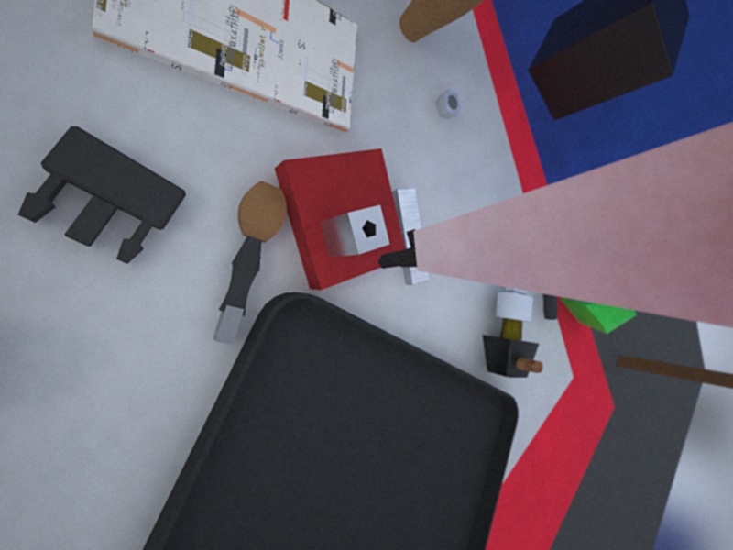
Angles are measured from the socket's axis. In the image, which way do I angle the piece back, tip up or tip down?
Tip up
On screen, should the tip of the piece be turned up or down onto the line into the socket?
up
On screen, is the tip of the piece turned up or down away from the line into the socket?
down
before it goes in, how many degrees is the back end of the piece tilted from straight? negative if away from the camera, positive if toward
+3°
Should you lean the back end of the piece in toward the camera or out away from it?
away
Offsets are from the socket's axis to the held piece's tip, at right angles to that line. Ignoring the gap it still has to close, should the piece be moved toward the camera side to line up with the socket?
Yes
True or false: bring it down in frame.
False
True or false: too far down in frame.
True
